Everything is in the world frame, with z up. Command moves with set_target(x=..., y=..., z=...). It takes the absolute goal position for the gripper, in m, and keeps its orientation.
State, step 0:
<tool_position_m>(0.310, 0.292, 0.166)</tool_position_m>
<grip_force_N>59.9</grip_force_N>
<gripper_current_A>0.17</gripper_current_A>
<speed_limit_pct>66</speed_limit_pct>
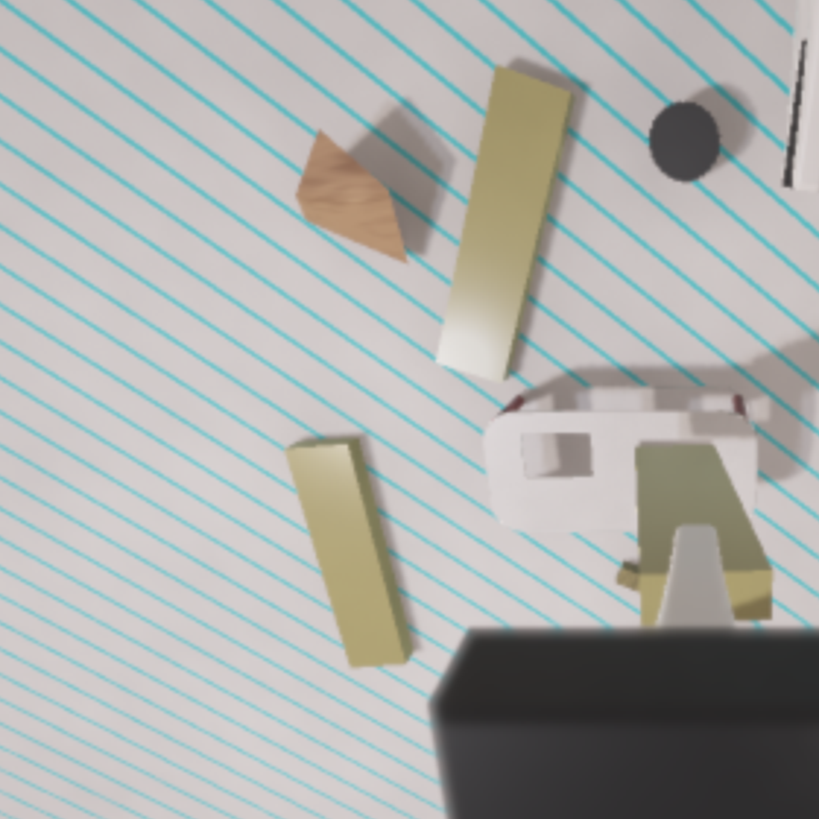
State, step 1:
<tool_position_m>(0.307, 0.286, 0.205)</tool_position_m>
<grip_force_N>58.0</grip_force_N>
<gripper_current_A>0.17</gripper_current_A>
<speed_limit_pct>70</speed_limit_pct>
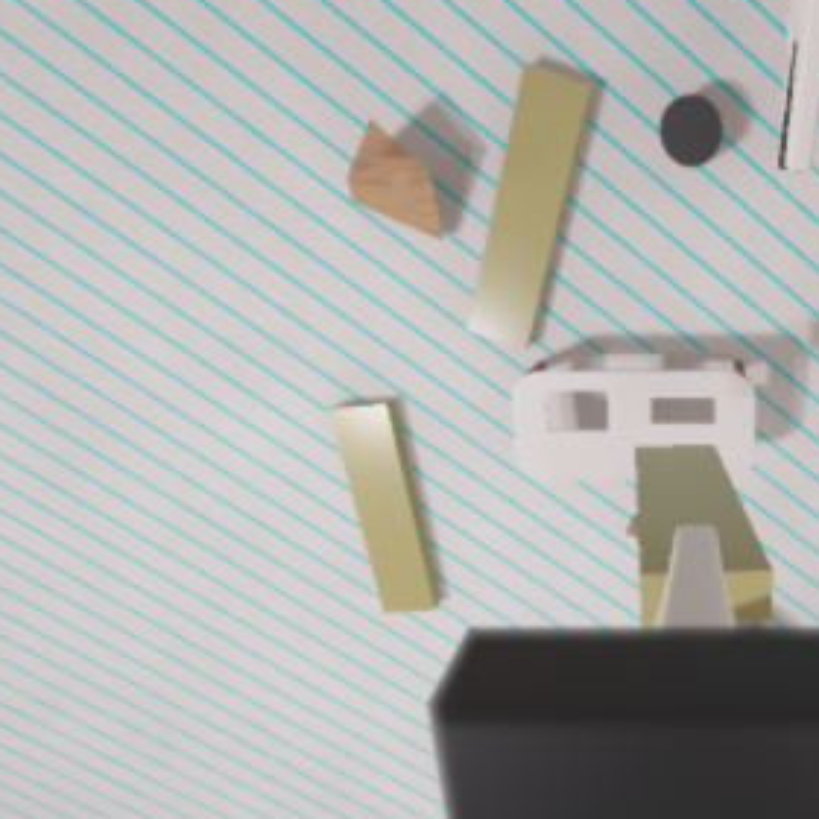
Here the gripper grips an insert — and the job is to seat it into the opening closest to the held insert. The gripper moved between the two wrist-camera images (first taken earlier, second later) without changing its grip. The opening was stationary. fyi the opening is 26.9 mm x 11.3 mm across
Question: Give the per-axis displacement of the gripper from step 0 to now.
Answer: (-0.003, -0.006, 0.039)
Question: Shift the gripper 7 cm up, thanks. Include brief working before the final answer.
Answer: Now at (0.307, 0.286, 0.205)
Move by (0.000, 0.000, 0.070)
x: 0.307 + 0.000 = 0.307
y: 0.286 + 0.000 = 0.286
z: 0.205 + 0.070 = 0.275
So: set_target(x=0.307, y=0.286, z=0.275)
